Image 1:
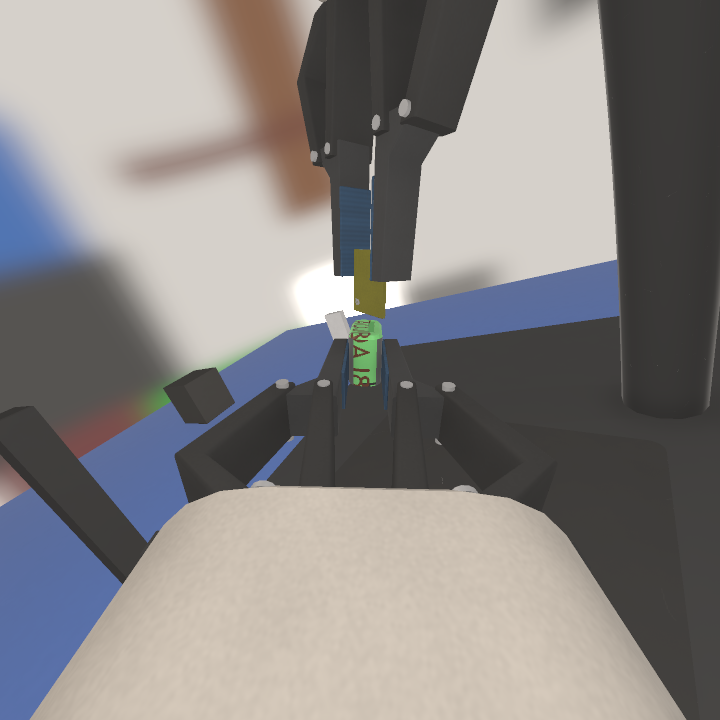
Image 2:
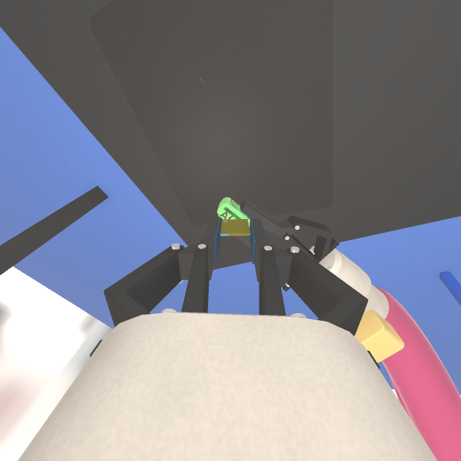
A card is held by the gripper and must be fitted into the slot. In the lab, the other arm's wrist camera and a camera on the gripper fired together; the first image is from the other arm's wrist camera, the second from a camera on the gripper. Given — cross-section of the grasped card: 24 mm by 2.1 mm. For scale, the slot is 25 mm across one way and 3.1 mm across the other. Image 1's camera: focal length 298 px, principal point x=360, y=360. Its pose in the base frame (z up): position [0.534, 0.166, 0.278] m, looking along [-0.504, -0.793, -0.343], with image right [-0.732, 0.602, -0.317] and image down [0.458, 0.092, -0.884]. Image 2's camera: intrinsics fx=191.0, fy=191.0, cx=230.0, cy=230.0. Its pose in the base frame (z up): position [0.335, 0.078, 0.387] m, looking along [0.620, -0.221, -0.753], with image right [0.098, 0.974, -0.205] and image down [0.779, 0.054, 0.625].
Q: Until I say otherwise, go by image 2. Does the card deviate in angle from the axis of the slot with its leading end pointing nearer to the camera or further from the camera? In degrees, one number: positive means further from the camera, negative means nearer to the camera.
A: -1
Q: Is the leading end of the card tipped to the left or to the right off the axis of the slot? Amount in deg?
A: Left, 1 degree
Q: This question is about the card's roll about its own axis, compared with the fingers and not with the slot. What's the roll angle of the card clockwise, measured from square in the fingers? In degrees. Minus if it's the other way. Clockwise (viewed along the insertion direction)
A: -2
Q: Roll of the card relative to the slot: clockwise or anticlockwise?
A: Anticlockwise
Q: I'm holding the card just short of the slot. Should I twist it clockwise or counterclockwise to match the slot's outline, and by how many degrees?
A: Clockwise, 39 degrees.
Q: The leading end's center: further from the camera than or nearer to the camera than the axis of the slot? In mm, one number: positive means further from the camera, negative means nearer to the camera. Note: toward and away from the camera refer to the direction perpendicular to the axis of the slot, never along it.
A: 2.2
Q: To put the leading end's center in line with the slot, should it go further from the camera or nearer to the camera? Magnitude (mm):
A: Nearer, 2.2 mm
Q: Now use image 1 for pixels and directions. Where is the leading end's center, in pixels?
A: x=368, y=314
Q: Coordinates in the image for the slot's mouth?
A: x=371, y=326
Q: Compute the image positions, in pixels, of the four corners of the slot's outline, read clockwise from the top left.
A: x=368, y=320, x=374, y=320, x=374, y=332, x=368, y=331
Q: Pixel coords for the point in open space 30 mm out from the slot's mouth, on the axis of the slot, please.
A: x=372, y=268
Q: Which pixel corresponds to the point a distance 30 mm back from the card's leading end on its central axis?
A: x=369, y=254
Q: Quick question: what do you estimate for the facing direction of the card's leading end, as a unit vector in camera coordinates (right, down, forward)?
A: [-0.01, 0.93, 0.37]
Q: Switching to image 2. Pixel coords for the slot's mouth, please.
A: x=234, y=215
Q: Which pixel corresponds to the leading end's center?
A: x=234, y=220
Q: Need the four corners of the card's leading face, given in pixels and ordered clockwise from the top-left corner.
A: x=222, y=219, x=247, y=218, x=247, y=221, x=222, y=221
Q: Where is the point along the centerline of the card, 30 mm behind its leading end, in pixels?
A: x=235, y=233
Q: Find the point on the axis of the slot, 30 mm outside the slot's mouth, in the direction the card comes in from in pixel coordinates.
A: x=234, y=227
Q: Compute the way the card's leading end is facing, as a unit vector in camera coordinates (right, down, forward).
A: [0.01, -0.41, 0.91]
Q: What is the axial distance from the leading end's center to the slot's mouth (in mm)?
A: 6.7 mm
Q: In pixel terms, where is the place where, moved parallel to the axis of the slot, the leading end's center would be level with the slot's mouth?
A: x=234, y=217
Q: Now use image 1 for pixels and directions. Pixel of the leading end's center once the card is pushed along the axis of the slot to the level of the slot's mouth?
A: x=368, y=326
